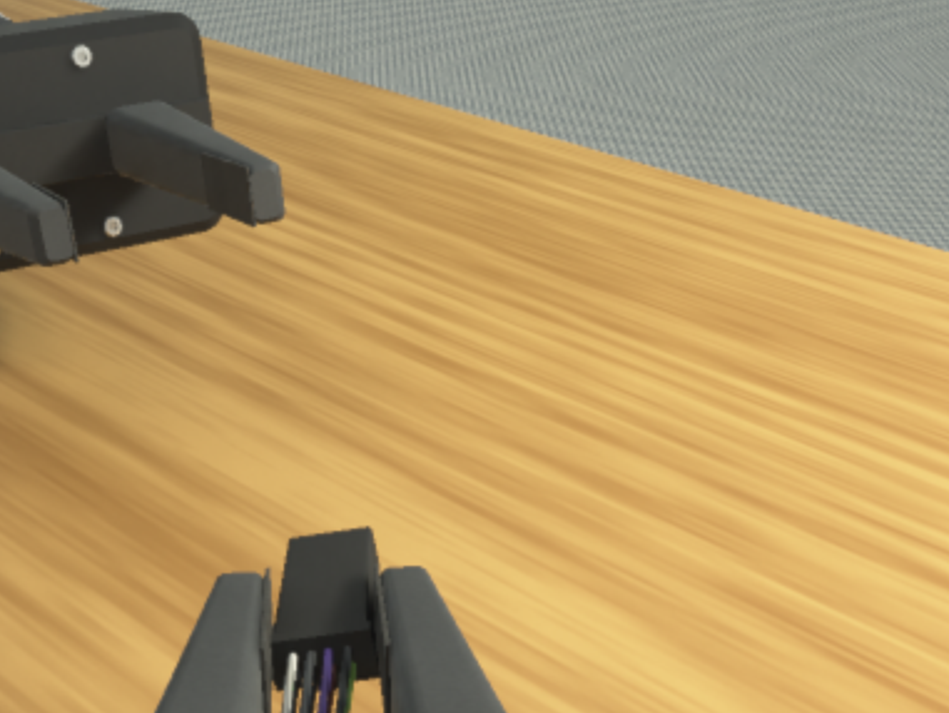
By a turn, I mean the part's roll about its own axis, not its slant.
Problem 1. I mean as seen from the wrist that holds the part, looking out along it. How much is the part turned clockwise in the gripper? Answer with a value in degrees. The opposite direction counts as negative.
-10
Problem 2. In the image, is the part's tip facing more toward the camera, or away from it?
Away
